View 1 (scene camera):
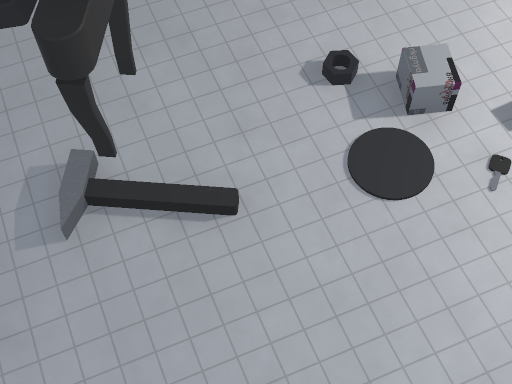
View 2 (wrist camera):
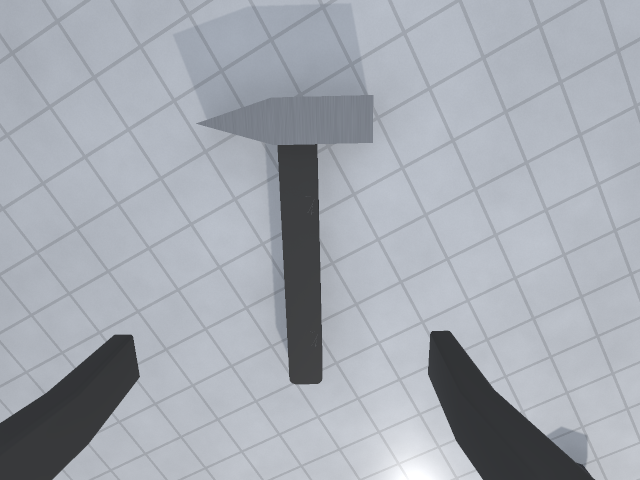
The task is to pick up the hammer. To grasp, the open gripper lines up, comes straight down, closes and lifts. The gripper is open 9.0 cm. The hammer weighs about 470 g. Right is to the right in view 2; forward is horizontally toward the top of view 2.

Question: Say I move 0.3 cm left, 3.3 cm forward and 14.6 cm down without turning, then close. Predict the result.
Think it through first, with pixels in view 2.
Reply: Open fingertips: [231, 186] and [370, 183]
Their height above the table: 0.7 cm
Way in: clear.
The fingers overlap it by 1.3 cm from their tips.
Width at the pads: 2.2 cm
Once gripped, the pads press on it head-on.
Weight: about 470 g
Center of mass: [302, 137], 2.9 cm horizontally from the middle of where it's gripped
The pads can hold that.
Answer: It's held firmly, and lifts cleanly.
